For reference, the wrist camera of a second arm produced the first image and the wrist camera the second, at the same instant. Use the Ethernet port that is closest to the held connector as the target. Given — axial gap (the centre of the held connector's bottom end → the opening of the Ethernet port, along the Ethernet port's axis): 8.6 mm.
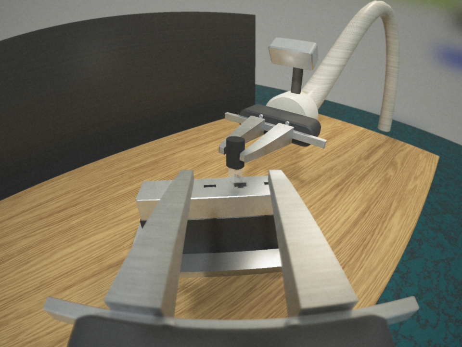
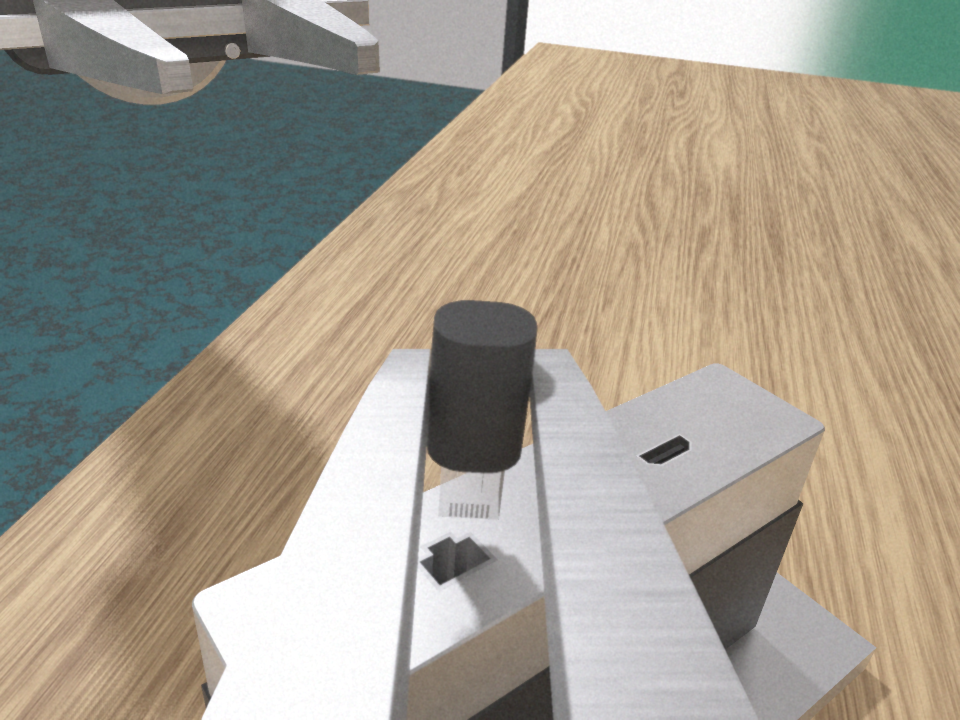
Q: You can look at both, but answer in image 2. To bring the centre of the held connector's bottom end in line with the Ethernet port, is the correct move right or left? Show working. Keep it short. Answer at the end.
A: Tip at [468, 506], Ethernet port at [455, 560]
Gap along the axis ≈ 8.6 mm
Pushed straight in, it lands at [466, 538]
Its miss has a component of 9.4 px right
Scale that way ≈ 5.08 px/mm
Offset = 9.4 / 5.08 = 1.9 mm
Answer: Left
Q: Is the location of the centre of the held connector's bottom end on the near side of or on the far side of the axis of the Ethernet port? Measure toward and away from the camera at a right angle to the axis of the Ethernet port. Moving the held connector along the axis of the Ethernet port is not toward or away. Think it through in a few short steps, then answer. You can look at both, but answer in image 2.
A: Image 2: tip at [468, 506], Ethernet port at [455, 560]
Image 1: tip at [235, 179], Ethernet port at [240, 184]
Let g be the gap along the axis, d the offset away from image 2's camera, and s the offset to the right in image 2
s ≈ 1.8 mm
In image 2 it looks 10.3 mm out along the axis: 0.68 g + 0.73 d - 0.01 s = 10.3
In image 1 it looks 5.0 mm out along the axis: 0.84 g - 0.45 d + 0.3 s = 5.0
Solving: g = 8.6 mm, d = 6.1 mm
Answer: Far side
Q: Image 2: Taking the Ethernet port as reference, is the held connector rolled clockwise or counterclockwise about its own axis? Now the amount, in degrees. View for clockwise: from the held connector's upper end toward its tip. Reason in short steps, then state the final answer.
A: Across its tip, its midline runs from [438, 504] to [498, 508]
Matched to the Ethernet port, that would run from [444, 518] to [492, 495]
So it's rolled about 37° clockwise
Answer: 37° clockwise
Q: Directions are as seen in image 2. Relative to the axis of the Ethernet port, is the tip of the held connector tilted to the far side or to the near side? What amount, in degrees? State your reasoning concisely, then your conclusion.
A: If it were straight, the held connector would be seen about 47° from end-on
It's seen about 45° from end-on
Its upper end leans 47 - 45 = 2° to the near side, so its tip points to the far side
Answer: 2° to the far side
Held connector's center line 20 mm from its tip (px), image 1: [235, 161]
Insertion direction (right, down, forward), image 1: [0.02, 0.86, 0.51]
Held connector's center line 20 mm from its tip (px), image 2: [476, 427]
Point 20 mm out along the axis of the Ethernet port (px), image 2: [460, 482]
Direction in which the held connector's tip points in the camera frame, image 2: [-0.07, 0.82, 0.57]
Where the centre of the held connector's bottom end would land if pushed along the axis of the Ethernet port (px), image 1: [235, 186]
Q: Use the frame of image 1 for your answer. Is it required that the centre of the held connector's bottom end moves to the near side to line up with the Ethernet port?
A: No
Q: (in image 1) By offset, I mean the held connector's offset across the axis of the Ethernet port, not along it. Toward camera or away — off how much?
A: 4.0 mm toward the camera.
